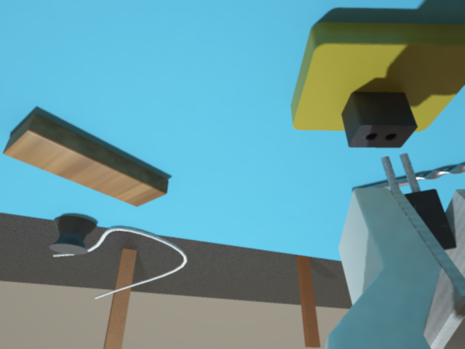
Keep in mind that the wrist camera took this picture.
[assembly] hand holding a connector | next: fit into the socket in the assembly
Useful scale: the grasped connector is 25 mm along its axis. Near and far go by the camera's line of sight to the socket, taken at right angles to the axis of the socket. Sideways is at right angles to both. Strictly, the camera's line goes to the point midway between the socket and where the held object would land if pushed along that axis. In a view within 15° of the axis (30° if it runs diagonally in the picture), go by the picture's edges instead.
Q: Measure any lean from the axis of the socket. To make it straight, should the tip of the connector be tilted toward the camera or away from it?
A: The tip should be tilted 17° away from the camera.

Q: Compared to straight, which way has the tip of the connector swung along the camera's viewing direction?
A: Toward the camera

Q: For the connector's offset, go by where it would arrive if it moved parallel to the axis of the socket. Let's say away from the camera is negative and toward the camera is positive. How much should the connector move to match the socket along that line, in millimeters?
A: +2.9 mm

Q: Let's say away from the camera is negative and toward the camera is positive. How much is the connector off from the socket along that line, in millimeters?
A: -2.9 mm

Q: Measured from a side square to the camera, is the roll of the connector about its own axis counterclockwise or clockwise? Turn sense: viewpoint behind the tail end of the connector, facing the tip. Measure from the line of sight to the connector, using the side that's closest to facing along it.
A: clockwise

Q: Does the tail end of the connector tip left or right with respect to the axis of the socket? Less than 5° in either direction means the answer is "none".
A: none

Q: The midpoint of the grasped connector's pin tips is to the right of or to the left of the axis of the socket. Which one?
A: right

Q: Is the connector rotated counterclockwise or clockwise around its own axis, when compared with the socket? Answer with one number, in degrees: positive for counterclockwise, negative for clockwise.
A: 2

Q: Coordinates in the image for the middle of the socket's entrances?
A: (381, 137)

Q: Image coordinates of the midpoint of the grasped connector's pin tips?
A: (394, 156)

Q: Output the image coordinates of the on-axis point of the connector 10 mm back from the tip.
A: (406, 192)

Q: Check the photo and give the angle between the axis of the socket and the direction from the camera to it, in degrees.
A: 57°

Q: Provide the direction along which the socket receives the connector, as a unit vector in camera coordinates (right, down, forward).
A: [0.01, -0.86, 0.51]

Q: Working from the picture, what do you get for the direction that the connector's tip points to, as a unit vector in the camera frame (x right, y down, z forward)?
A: [-0.17, -0.94, 0.28]

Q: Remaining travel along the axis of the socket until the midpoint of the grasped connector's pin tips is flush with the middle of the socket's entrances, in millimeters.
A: 4.8 mm

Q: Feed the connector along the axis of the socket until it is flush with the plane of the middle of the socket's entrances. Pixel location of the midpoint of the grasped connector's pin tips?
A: (389, 141)

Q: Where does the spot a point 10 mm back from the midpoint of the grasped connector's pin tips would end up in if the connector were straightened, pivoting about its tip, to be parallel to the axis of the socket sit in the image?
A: (404, 190)
